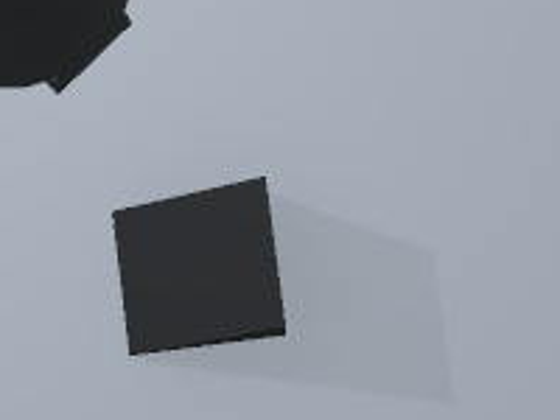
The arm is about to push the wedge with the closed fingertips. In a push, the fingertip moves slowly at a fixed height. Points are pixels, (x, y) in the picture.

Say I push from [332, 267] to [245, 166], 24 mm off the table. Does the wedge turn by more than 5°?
Yes.
